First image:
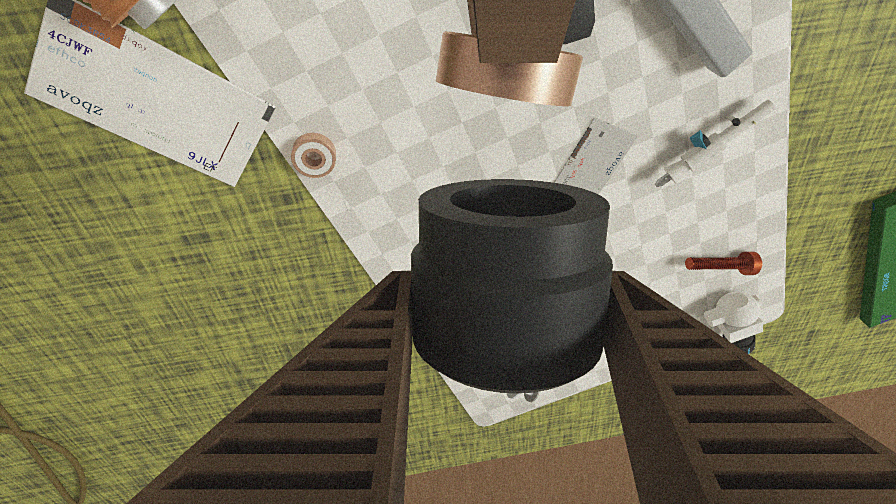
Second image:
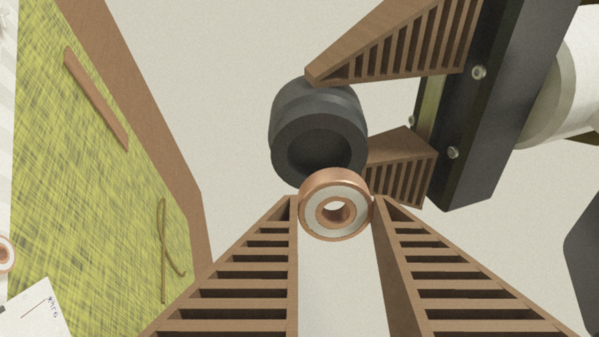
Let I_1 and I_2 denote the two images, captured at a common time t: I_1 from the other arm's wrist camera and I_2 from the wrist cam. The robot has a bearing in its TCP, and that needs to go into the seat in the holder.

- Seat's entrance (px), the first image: (512, 199)
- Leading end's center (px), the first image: (503, 92)
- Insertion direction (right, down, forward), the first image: [0.00, 0.94, 0.35]
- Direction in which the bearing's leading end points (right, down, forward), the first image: [-0.16, 0.91, 0.37]
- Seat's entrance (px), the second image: (319, 156)
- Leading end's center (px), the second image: (332, 198)
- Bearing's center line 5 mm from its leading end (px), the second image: (335, 209)
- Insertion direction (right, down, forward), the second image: [0.00, -0.62, 0.78]
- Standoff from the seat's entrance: 17.2 mm
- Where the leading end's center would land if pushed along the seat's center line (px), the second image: (328, 162)
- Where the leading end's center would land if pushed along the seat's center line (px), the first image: (499, 204)
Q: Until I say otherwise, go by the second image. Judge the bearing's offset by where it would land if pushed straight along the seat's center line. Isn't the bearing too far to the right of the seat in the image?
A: Yes
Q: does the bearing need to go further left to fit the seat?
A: yes
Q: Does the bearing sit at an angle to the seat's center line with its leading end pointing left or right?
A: Left
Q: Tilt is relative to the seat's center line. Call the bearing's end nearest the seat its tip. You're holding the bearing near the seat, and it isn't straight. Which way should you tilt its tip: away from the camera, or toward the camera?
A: toward
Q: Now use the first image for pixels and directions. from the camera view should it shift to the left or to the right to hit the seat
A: to the right
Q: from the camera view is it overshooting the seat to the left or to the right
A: to the left
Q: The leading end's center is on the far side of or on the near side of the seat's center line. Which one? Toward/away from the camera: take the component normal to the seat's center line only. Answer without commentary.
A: Near side
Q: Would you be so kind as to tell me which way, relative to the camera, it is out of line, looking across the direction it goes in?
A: Toward the camera
